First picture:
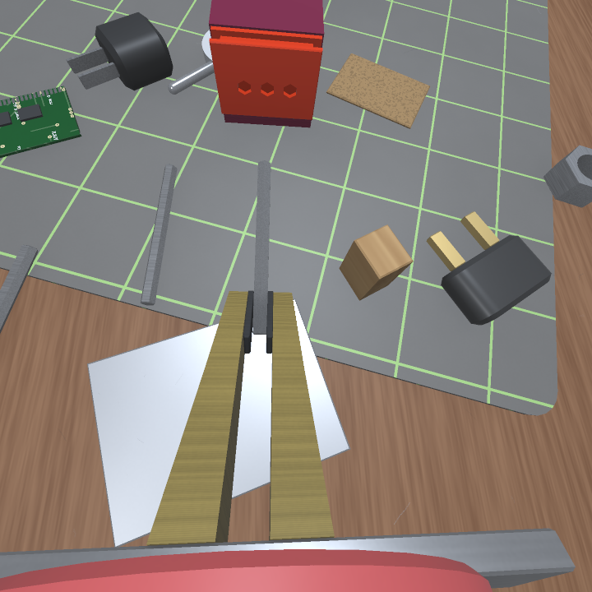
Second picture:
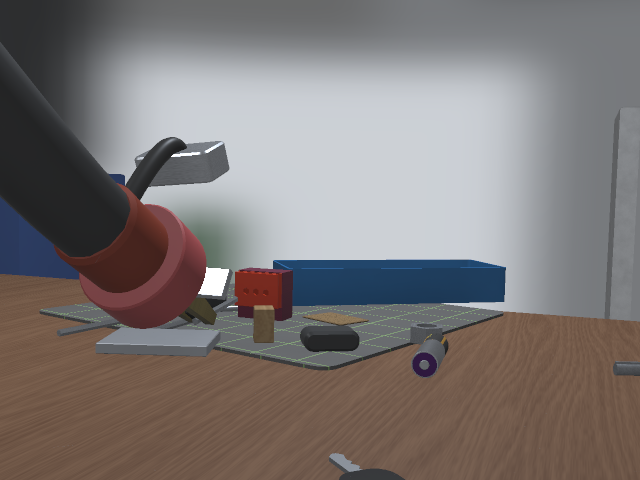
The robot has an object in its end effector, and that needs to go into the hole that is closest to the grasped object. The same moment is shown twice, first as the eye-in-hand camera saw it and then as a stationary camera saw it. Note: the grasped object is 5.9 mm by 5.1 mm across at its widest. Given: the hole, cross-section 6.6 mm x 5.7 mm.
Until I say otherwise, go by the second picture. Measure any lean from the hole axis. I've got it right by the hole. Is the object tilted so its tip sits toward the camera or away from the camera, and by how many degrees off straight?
Tip toward the camera, 2°
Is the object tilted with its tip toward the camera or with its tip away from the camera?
It's tilted 2° with its tip toward the camera.
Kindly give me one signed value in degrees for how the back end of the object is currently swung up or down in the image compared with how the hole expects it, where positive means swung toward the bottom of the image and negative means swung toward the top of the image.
+7°
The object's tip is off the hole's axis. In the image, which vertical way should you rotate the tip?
Down
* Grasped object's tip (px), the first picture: (264, 164)
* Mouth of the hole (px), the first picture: (267, 89)
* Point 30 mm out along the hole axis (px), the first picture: (265, 142)
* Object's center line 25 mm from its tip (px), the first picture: (262, 221)
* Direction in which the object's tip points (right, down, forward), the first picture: [0.01, -0.98, 0.19]
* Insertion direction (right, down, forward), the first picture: [0.00, -0.95, 0.32]
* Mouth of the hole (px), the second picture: (255, 291)
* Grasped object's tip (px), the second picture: (235, 299)
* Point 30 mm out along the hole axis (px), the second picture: (241, 296)
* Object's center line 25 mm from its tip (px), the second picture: (221, 306)
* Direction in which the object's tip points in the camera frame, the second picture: [0.36, -0.19, 0.91]
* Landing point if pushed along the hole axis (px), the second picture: (255, 293)
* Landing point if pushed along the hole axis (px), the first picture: (267, 92)
